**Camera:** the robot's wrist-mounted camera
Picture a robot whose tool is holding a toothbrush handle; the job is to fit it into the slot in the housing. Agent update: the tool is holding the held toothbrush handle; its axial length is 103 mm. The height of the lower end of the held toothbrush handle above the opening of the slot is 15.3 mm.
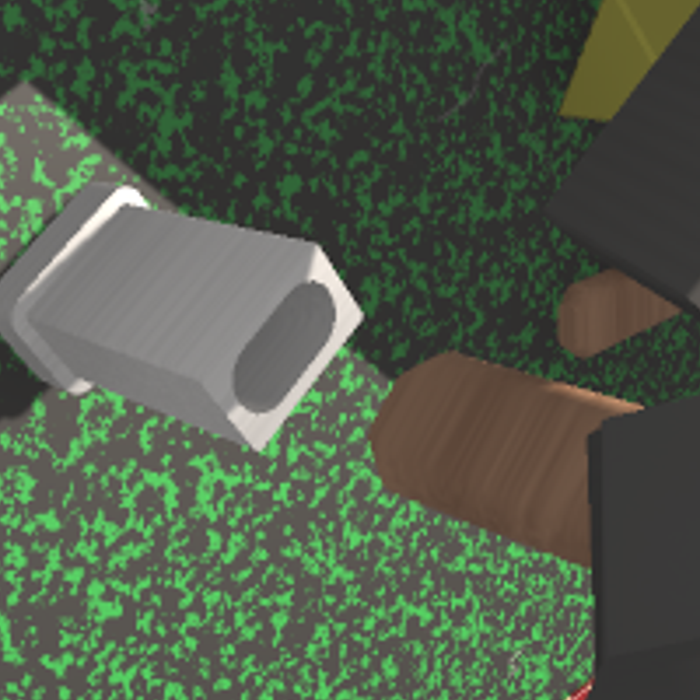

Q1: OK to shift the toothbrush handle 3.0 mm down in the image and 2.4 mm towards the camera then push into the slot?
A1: No. That move goes the wrong way. Turn the toothbrush handle 10 degrees clockwise, as seen from its rear end. Move the toothbrush handle 3.0 mm up in the image and 2.4 mm towards the camera. Then slide it straight in.
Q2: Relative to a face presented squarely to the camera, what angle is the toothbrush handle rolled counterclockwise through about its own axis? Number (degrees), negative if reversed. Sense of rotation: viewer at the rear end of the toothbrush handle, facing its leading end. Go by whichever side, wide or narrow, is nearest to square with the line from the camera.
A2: -16
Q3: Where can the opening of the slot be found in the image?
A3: (285, 346)
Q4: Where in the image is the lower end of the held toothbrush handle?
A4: (395, 412)
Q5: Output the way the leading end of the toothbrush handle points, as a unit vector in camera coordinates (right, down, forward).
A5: [-0.83, -0.20, 0.52]
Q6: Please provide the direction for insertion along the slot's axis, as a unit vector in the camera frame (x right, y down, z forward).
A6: [-0.84, -0.19, 0.51]
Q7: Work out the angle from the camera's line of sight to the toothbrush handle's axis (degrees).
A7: 47
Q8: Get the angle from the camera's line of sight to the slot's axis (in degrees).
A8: 43
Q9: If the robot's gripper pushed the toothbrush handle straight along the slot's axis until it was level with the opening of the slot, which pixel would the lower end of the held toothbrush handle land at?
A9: (293, 379)
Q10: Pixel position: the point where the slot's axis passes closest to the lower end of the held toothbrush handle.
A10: (388, 377)
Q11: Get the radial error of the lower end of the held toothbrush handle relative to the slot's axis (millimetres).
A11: 3.9
